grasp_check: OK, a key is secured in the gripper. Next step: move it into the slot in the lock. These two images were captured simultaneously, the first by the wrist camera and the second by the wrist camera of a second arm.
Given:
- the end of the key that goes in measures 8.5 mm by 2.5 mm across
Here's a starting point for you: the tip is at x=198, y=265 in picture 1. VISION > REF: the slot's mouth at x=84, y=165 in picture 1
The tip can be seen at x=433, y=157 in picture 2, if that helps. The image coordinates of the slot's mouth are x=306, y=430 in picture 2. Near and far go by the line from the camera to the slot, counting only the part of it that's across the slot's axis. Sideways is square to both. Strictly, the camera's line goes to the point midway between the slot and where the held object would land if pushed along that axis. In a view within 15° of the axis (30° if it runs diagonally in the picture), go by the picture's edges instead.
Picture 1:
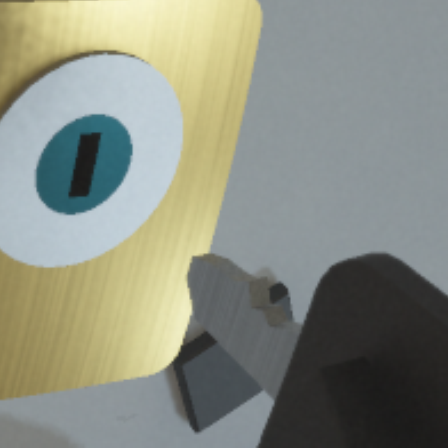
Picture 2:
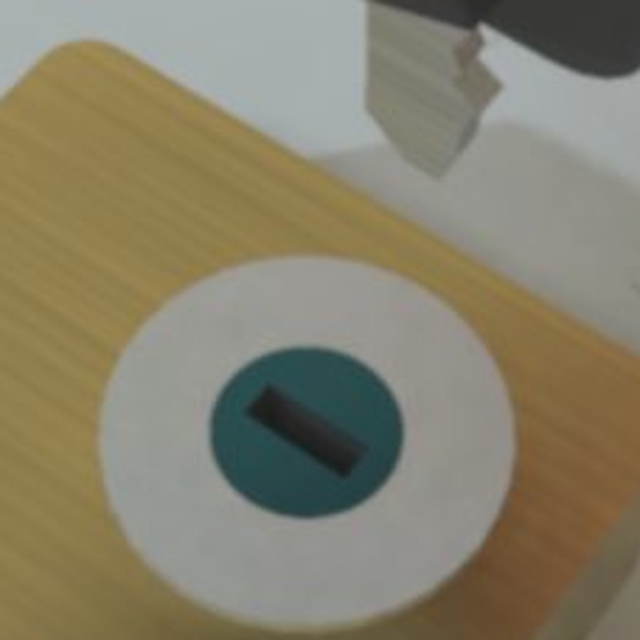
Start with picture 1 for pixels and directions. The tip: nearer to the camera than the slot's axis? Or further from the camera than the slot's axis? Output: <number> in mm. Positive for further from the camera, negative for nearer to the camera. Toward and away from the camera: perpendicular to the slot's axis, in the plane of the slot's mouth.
-7.4
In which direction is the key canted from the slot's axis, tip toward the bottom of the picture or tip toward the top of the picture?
Down
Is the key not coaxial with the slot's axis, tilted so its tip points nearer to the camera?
Yes
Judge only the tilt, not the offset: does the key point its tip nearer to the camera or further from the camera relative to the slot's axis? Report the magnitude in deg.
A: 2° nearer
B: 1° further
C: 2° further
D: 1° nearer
A
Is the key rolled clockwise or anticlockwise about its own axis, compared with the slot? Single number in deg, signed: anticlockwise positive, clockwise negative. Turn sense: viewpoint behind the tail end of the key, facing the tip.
0
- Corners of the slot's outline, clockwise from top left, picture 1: x=80, y=133, x=101, y=132, x=88, y=195, x=67, y=197
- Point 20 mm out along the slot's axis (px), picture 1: x=159, y=240
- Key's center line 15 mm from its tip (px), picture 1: x=282, y=345
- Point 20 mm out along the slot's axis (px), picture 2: x=309, y=287
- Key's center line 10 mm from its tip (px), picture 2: x=439, y=60
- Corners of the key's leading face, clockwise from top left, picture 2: x=427, y=133, x=462, y=153, x=439, y=181, x=404, y=160
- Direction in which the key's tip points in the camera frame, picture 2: [0.03, 0.52, 0.85]
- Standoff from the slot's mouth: 34.1 mm
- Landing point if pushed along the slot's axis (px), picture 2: x=407, y=423
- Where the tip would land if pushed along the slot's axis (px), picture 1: x=59, y=128
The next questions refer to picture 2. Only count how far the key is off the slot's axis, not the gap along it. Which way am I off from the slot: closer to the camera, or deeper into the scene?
Deeper into the scene.
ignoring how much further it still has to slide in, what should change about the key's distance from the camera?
make it closer
